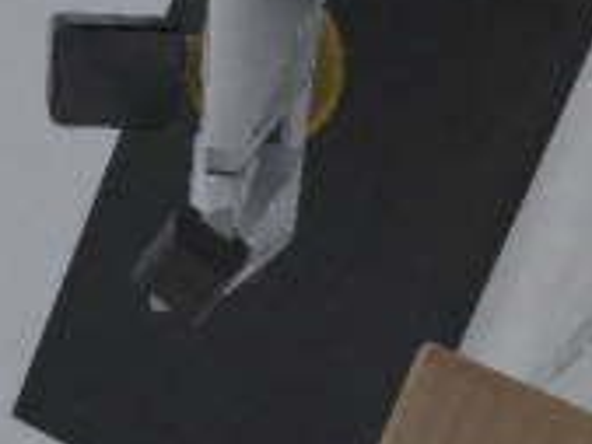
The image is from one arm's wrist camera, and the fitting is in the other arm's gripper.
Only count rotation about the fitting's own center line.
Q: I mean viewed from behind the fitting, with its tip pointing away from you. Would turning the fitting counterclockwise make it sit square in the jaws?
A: no

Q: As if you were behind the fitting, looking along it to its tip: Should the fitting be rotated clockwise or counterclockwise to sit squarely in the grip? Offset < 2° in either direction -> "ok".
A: clockwise

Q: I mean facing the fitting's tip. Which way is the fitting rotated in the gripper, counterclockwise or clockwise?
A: clockwise

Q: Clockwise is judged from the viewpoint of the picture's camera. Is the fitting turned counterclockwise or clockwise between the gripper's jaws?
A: clockwise
